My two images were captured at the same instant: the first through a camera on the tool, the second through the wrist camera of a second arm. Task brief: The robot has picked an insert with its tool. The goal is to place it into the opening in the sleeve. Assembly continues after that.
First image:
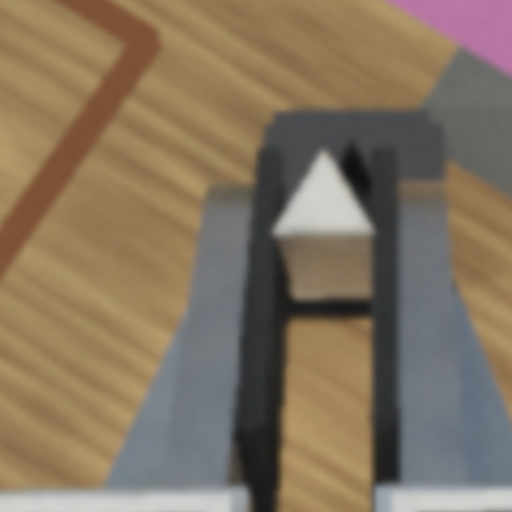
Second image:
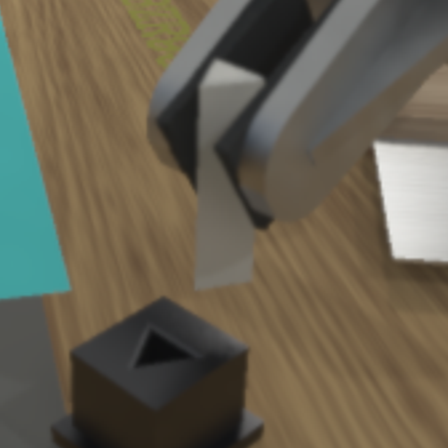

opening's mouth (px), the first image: (351, 192)
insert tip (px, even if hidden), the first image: (336, 274)
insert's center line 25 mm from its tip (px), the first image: (325, 216)
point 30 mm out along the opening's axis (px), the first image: (342, 113)
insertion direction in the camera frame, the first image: [-0.04, 0.24, 0.97]
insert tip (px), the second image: (217, 278)
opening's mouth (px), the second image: (159, 348)
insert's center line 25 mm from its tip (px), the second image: (224, 106)
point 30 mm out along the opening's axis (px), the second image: (164, 142)
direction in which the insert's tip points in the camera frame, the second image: [-0.01, 0.87, 0.49]
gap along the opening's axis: 7.0 mm
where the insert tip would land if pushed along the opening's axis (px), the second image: (215, 321)
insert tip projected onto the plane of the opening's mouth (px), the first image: (338, 286)
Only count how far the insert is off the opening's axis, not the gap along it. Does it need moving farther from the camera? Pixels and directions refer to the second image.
No.
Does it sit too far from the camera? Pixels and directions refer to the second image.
Yes.
